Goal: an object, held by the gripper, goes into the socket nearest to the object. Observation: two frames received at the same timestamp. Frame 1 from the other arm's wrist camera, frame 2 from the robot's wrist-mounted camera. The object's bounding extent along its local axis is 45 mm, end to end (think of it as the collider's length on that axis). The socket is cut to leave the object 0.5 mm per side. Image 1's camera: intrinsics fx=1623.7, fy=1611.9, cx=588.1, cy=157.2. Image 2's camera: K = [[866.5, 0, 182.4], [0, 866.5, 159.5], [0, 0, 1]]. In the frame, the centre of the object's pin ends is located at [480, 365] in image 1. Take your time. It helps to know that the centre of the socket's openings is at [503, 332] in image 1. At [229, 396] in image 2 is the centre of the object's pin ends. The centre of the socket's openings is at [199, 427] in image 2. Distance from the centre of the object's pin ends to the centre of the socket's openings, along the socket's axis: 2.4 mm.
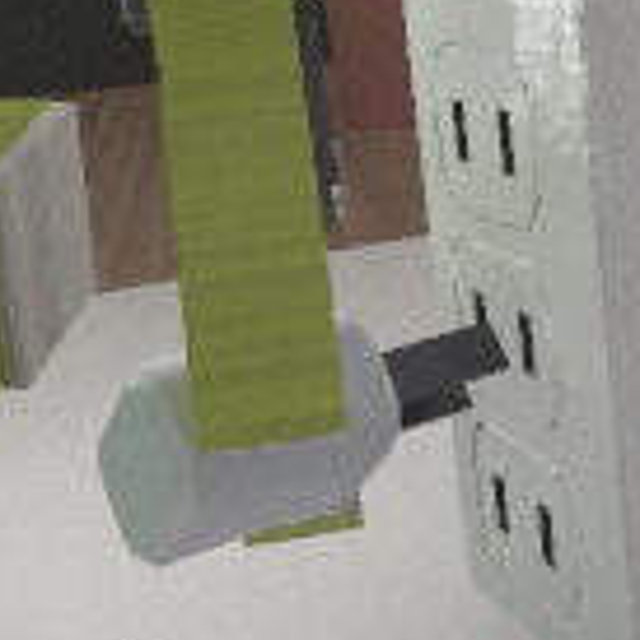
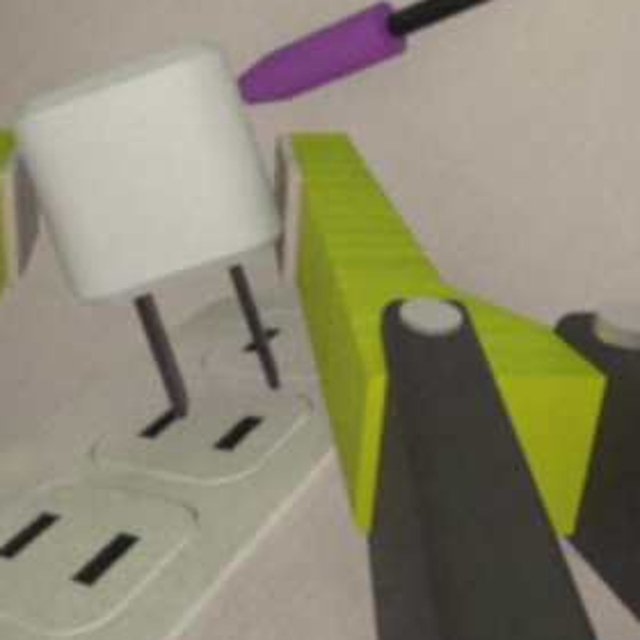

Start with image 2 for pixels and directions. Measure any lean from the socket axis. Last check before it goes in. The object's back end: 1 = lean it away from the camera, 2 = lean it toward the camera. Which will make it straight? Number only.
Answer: 2
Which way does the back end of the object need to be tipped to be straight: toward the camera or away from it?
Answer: The back end needs to be tipped toward the camera.
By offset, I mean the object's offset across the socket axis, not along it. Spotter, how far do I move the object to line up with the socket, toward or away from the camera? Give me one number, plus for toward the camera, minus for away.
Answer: +1.4 mm
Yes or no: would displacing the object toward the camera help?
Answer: Yes
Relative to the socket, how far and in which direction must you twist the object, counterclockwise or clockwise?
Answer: Twist it 37° clockwise.
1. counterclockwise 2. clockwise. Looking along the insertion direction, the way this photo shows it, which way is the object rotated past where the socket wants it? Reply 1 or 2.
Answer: 1
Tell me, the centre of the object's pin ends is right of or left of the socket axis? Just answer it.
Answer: right
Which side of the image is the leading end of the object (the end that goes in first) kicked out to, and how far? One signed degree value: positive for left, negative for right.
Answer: -4°
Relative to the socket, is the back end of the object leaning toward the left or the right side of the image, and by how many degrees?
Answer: Toward the left side, 4 degrees
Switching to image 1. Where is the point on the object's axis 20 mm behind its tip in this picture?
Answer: [337, 410]
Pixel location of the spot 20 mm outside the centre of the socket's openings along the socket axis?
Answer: [351, 370]
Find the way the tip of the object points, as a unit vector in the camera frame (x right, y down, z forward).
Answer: [0.81, -0.19, 0.55]
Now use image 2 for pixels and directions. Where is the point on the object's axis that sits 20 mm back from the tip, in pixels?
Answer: [179, 254]
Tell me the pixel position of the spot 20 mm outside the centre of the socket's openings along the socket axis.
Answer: [160, 284]
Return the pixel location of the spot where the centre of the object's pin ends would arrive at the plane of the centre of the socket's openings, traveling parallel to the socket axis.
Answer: [233, 412]
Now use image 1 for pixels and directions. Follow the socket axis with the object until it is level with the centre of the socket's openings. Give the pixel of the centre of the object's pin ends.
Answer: [497, 361]
